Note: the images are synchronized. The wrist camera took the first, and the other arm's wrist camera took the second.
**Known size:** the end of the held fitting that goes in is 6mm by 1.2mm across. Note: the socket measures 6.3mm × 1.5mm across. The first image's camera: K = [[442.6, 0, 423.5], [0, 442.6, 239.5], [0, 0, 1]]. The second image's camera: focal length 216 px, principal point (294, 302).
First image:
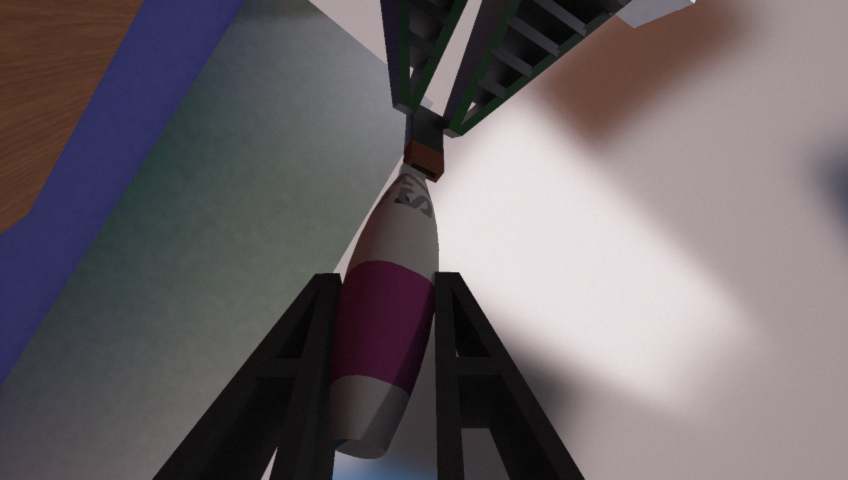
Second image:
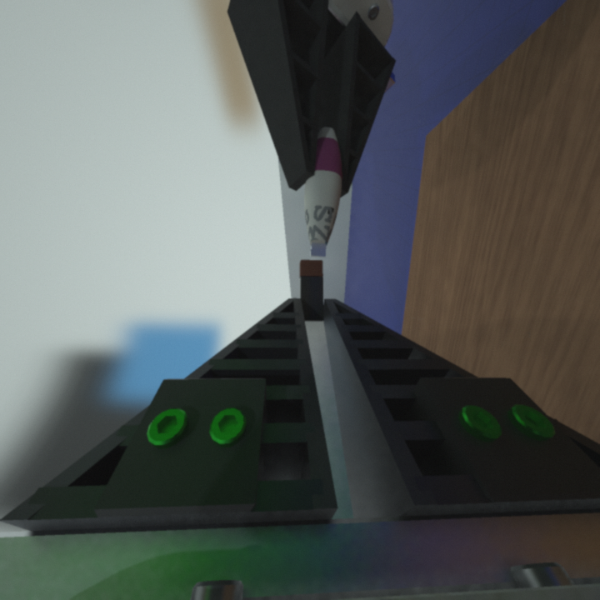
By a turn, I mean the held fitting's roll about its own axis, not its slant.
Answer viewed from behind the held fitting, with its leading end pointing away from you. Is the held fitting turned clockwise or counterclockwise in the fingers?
Clockwise
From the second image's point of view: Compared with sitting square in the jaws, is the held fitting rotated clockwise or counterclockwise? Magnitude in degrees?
32 degrees counterclockwise
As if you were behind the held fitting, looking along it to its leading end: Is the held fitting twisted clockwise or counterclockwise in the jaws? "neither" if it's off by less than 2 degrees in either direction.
Clockwise
